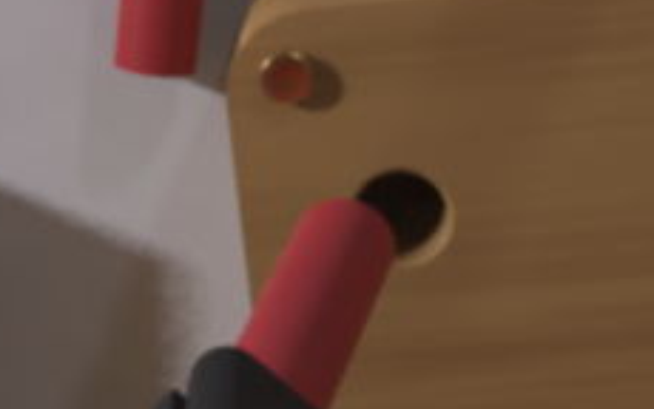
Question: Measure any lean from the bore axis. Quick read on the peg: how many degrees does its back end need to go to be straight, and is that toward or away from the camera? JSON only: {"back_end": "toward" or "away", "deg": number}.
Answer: {"back_end": "toward", "deg": 12}

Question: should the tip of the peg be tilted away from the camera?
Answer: yes

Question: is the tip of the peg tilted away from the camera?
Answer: no

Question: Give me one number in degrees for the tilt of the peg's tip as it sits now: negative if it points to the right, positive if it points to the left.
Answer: -13°

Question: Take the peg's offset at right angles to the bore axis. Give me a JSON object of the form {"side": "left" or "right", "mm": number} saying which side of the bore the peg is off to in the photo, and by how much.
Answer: {"side": "left", "mm": 4.5}

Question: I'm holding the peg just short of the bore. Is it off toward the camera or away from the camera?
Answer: It's off toward the camera.
